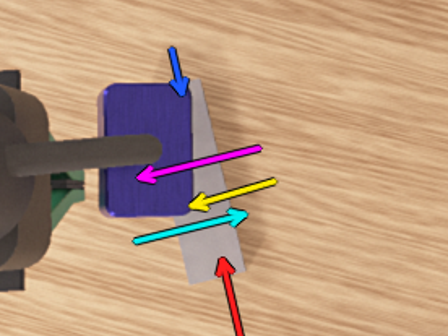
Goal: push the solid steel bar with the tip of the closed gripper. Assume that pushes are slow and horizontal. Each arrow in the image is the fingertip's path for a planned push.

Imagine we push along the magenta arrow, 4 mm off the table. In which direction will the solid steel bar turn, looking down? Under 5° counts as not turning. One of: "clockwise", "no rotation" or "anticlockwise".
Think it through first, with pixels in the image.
The push goes from (258, 148) to (139, 177).
In the image, it goes mostly left.
The center of mass is at (195, 181).
The push's line passes above the center of mass.
Pushing left, above the center of mass, turns it counterclockwise.
Answer: anticlockwise
